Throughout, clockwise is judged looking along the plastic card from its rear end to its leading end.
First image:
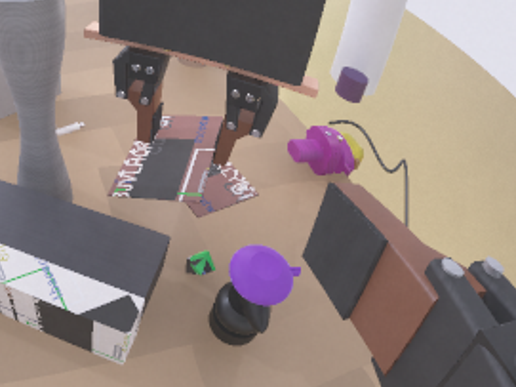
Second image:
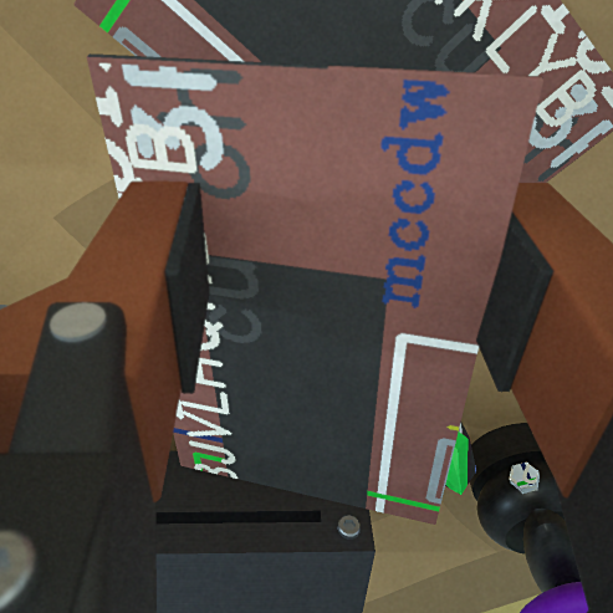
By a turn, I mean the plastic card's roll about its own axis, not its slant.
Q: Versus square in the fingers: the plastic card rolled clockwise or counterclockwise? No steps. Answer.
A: Clockwise

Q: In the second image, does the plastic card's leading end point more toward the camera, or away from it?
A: Away
